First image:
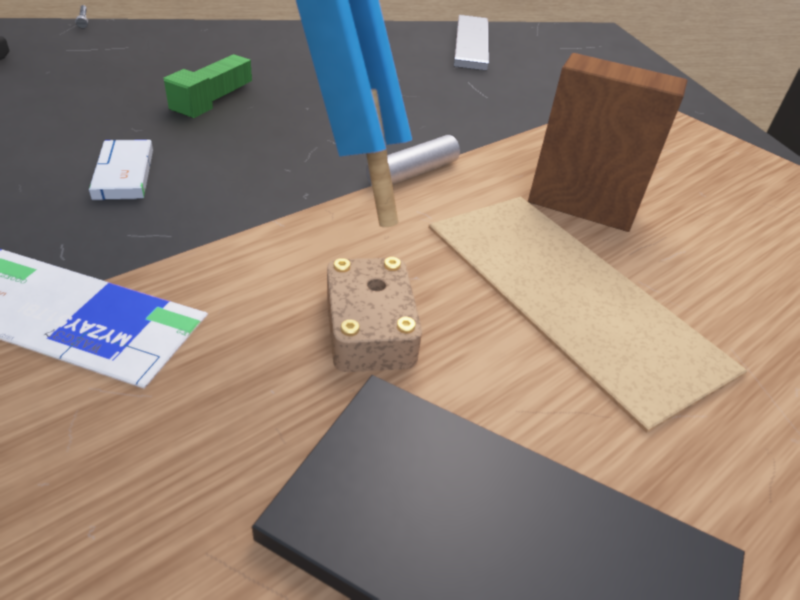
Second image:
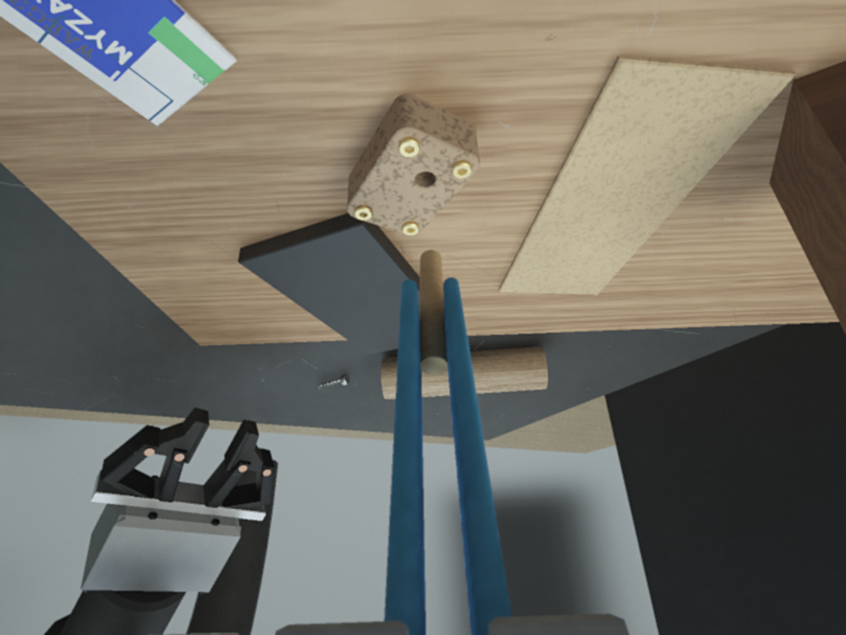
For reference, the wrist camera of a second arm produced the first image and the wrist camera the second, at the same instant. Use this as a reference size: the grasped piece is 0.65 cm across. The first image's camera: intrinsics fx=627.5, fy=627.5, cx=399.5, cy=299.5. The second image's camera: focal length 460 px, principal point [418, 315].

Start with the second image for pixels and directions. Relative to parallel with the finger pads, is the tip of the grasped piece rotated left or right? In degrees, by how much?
right, 1°
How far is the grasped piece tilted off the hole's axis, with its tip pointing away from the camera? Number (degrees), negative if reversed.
+19
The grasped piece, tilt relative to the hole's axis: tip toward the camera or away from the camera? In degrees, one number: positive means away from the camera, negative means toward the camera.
+19
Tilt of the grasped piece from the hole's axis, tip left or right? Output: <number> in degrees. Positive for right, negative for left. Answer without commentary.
+1
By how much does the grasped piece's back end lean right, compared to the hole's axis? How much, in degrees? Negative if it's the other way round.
-1
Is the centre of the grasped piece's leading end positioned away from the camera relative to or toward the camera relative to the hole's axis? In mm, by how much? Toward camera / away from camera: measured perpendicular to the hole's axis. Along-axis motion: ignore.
away, 3.3 mm
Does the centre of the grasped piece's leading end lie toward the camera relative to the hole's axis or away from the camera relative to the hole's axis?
away
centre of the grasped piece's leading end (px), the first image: [388, 223]
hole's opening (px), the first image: [376, 284]
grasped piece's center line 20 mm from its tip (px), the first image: [378, 164]
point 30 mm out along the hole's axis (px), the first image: [382, 215]
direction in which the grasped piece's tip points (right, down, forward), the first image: [0.15, 0.87, 0.46]
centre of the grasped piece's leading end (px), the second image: [430, 258]
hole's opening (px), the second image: [425, 180]
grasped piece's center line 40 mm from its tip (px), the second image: [433, 358]
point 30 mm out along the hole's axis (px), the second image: [429, 256]
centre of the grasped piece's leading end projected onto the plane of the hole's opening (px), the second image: [426, 187]
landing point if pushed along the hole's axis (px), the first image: [383, 288]
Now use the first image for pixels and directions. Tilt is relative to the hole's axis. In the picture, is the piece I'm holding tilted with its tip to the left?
No
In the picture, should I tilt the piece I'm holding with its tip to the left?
Yes
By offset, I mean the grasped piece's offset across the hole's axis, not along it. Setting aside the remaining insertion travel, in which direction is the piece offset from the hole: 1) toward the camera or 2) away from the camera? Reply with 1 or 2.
1
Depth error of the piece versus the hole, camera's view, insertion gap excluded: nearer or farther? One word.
nearer
